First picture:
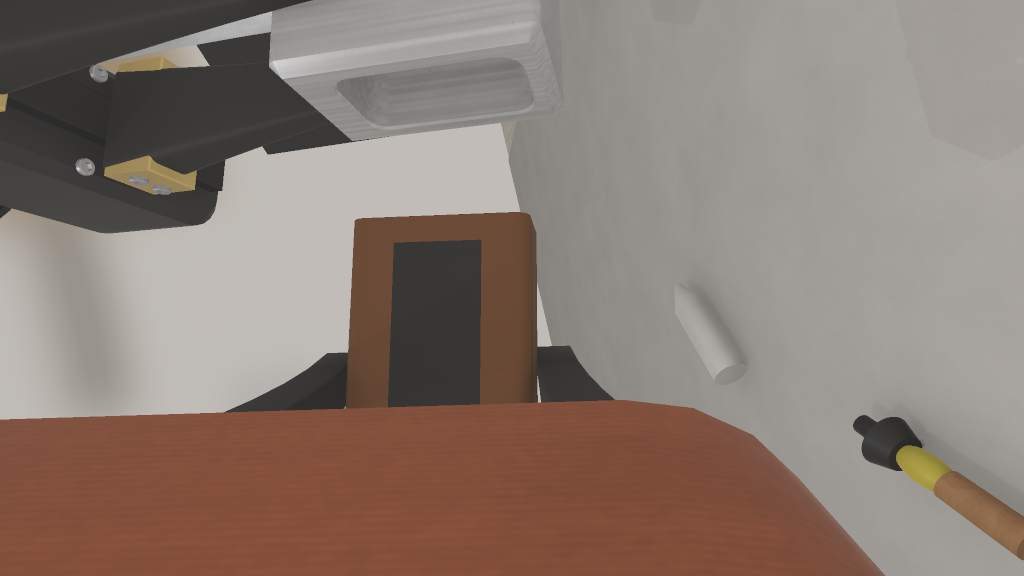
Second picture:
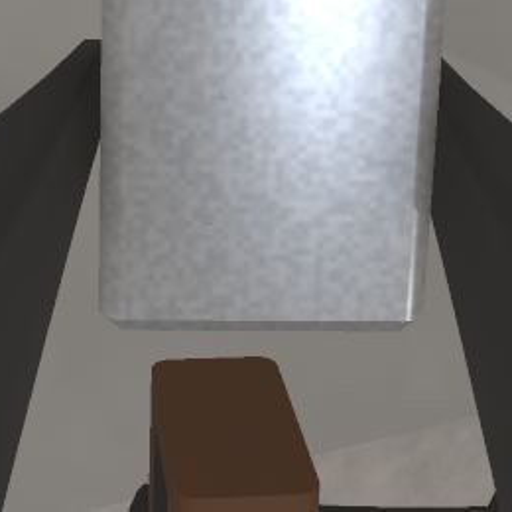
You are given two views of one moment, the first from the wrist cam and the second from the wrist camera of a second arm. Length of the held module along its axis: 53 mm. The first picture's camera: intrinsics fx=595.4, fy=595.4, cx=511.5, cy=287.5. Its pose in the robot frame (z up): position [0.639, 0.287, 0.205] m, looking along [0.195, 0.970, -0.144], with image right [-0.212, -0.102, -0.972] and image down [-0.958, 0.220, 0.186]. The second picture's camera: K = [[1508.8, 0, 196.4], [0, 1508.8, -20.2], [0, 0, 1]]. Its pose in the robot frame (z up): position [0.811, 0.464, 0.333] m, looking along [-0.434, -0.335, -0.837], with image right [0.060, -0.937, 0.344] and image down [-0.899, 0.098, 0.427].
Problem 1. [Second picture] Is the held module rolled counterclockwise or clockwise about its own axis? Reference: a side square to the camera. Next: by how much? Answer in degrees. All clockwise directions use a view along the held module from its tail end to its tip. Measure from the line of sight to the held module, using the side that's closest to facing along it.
9 deg clockwise

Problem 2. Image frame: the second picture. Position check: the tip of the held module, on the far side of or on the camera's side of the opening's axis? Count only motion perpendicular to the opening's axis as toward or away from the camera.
Far side

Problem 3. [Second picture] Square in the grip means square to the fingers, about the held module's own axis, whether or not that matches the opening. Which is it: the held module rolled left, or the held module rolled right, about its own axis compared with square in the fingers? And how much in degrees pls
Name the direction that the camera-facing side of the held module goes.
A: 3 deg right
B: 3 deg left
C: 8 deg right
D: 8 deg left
D

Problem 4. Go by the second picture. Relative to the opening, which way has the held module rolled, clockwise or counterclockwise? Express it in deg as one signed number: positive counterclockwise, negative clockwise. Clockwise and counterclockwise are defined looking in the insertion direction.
-5

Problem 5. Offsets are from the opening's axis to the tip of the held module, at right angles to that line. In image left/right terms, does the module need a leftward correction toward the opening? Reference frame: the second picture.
No

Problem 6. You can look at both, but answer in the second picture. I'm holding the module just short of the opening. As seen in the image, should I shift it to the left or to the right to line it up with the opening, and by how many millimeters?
To the right, 0.9 mm

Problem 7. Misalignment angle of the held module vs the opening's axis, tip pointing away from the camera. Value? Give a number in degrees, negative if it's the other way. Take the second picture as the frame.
1
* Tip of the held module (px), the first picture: [448, 228]
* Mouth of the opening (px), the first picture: [438, 97]
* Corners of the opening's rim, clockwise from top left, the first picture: [327, 83], [517, 55], [537, 110], [375, 130]
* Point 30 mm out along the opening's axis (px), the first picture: [438, 236]
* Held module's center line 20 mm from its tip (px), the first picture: [446, 327]
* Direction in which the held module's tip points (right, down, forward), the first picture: [0.00, -0.98, 0.18]
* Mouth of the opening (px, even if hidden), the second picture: [243, 224]
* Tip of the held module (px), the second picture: [229, 421]
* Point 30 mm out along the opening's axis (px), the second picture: [235, 443]
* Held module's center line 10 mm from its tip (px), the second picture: [227, 491]
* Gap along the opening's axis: 28.1 mm
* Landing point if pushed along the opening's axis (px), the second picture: [237, 217]
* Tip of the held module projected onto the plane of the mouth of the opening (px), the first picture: [448, 98]

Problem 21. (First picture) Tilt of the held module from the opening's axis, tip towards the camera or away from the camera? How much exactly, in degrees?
1 deg towards
